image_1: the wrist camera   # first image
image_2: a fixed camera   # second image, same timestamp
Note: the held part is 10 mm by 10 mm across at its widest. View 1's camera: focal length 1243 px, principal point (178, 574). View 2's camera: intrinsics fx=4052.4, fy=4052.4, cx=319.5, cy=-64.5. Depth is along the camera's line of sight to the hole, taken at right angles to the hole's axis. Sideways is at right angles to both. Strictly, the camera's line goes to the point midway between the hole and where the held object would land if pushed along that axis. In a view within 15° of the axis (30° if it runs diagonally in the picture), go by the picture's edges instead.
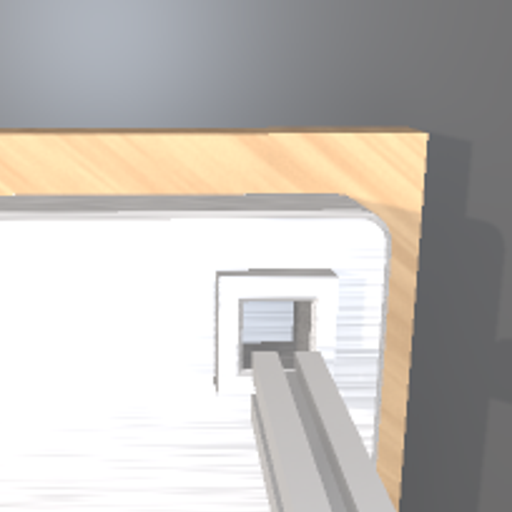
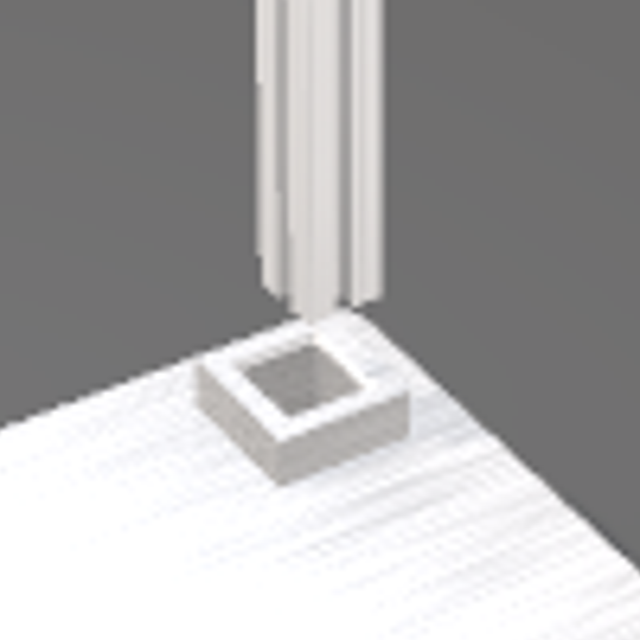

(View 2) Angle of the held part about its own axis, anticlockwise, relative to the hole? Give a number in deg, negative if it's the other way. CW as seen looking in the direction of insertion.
0

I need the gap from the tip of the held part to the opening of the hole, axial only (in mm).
15

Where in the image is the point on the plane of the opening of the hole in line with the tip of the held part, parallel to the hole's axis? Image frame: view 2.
(315, 392)

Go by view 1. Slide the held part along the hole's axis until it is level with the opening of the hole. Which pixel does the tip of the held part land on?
(272, 360)

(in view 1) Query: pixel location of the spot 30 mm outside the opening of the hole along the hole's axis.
(305, 386)

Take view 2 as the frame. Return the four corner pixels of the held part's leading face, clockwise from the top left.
(261, 282), (332, 253), (379, 296), (308, 326)

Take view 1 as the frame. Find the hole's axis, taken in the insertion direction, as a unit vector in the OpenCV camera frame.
[-0.06, -0.40, 0.91]

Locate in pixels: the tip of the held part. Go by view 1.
(285, 385)

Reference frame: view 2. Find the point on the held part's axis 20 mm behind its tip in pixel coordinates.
(319, 151)

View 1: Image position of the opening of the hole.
(277, 336)

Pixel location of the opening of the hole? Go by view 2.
(303, 373)

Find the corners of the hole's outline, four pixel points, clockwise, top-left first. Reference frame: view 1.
(244, 302), (312, 302), (309, 370), (242, 370)

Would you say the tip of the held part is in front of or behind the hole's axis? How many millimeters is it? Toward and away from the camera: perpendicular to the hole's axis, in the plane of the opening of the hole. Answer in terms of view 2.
3 mm in front

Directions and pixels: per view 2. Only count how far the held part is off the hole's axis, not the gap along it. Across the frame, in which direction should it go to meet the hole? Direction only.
left

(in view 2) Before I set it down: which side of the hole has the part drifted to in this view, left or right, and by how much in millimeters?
Right, 2 millimeters

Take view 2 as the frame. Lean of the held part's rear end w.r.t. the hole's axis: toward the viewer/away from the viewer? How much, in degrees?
1° toward

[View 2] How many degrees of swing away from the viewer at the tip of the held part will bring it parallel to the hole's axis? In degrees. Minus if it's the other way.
-1

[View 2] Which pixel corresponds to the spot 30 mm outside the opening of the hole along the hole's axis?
(311, 168)

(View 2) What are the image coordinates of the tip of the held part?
(320, 289)
